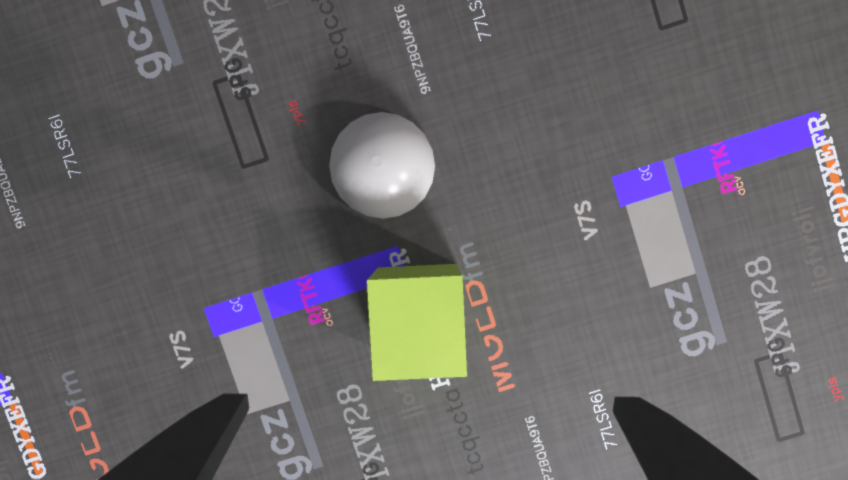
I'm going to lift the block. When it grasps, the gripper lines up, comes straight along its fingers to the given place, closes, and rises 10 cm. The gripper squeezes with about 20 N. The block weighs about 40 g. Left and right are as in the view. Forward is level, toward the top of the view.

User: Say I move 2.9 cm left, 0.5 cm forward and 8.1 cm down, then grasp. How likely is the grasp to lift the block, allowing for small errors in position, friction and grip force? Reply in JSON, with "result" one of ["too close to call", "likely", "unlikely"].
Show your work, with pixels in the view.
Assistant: Open fingertips: (250, 310) and (469, 311)
Their height above the table: 0.9 cm
Way in: clear.
The fingers overlap it by 2.9 cm from their tips.
Width at the pads: 3.3 cm
Once gripped, the pads press on it head-on.
Weight: about 40 g
Center of mass: (418, 317)
The pads can hold that.
Answer: {"result": "likely"}

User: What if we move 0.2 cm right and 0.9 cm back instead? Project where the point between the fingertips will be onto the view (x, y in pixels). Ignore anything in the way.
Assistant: (436, 435)

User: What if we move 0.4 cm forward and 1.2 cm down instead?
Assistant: (430, 370)

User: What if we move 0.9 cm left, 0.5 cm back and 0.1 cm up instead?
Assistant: (394, 425)

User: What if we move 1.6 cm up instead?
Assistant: (430, 430)

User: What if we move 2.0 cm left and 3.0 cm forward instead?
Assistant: (347, 281)

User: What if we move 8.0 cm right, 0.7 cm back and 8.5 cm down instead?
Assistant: (621, 338)

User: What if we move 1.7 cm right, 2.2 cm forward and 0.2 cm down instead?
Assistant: (499, 313)
